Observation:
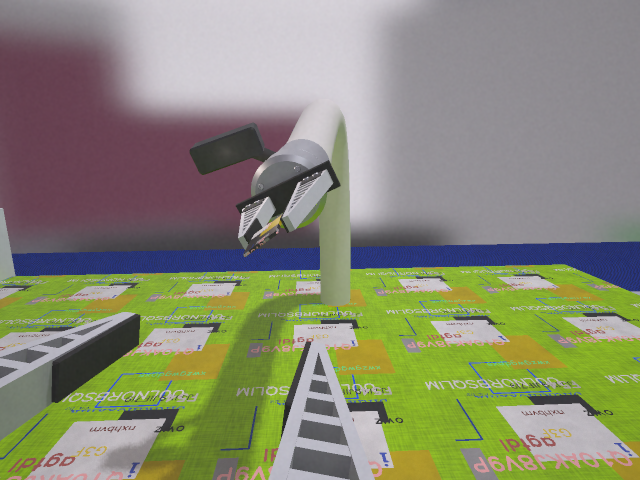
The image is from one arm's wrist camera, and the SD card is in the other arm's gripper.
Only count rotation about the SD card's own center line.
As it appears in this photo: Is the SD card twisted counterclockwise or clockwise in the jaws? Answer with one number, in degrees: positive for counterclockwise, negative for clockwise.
11.0
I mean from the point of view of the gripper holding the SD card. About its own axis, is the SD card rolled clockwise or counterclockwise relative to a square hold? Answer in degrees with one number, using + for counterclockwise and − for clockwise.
-11.0
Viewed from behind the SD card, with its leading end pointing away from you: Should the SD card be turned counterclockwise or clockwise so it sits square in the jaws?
counterclockwise
